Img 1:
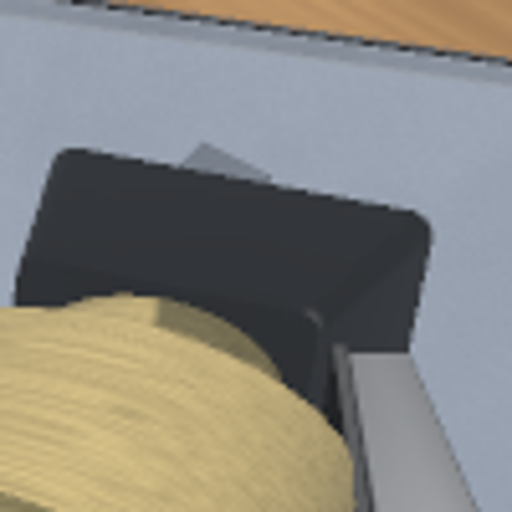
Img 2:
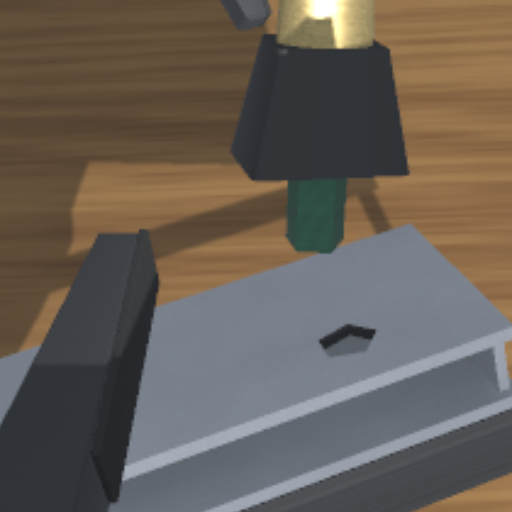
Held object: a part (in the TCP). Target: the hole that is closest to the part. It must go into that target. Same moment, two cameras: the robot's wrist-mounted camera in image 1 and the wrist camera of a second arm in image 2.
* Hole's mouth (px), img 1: x=212, y=204
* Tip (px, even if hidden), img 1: x=258, y=256
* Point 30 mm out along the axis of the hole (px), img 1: x=229, y=267
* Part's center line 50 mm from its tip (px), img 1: x=145, y=390
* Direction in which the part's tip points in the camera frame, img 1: [0.27, -0.33, 0.90]
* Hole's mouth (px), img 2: x=347, y=340
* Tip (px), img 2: x=314, y=243
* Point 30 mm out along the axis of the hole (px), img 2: x=323, y=236
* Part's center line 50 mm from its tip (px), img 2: x=325, y=30
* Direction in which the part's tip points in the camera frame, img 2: [-0.08, 0.90, 0.42]
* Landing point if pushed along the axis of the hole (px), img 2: x=338, y=347
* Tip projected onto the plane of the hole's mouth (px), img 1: x=236, y=194

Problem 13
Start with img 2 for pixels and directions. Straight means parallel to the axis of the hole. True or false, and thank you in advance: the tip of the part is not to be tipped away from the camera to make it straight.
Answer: False

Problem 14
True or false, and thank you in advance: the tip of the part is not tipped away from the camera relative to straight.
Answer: True

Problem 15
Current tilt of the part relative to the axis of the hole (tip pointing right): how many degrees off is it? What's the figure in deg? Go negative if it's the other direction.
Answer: -15

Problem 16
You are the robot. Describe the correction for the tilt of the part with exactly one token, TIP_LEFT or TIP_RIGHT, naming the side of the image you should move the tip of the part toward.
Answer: TIP_RIGHT

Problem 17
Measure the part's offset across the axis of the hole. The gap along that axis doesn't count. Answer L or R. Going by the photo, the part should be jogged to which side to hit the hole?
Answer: R

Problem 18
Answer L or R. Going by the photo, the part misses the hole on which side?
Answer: L

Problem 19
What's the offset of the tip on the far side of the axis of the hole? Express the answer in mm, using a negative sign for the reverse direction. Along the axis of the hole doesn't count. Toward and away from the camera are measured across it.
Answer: -2.2
